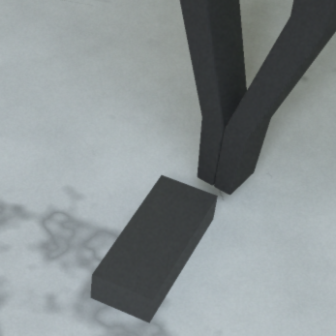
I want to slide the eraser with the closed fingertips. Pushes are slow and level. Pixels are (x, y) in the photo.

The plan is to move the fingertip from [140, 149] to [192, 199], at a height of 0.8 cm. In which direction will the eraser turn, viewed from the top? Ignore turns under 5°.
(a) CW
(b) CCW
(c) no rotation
a
